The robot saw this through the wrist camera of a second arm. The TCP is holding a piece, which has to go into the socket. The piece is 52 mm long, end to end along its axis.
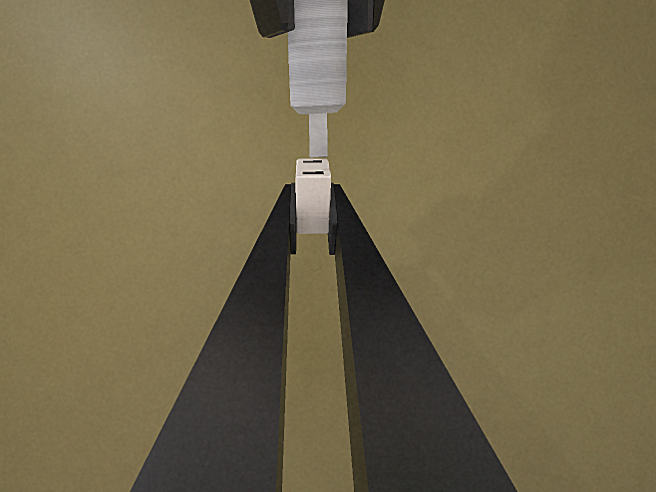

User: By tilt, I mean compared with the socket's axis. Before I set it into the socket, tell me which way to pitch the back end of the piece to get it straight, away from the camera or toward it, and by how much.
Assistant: Toward the camera by 7°

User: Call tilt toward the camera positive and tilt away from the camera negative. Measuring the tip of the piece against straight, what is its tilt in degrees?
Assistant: +7°

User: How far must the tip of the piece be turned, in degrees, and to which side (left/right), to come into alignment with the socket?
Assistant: 2 degrees, left

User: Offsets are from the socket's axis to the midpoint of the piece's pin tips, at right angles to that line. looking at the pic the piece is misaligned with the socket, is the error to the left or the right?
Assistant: to the right

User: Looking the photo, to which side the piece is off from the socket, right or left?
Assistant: Right

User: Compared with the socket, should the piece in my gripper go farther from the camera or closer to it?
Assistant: It should go closer to the camera.

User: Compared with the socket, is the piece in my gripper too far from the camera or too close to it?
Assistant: It's too far from the camera.

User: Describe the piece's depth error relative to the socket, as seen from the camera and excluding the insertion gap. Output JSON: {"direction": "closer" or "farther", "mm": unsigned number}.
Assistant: {"direction": "farther", "mm": 2.2}
